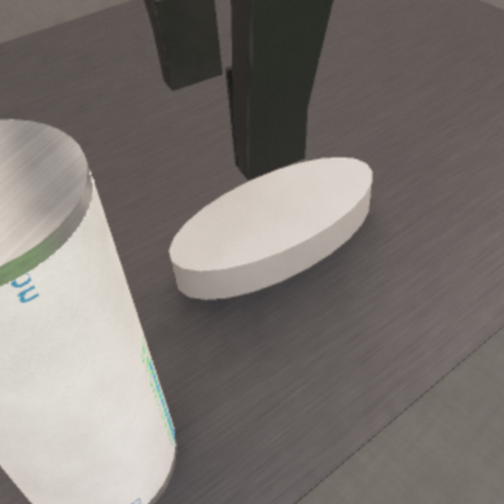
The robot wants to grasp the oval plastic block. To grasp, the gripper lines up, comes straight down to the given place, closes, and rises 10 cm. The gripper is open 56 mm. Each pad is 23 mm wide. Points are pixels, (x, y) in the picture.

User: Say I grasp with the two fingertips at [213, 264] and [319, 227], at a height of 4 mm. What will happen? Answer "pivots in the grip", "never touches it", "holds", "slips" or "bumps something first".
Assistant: bumps something first
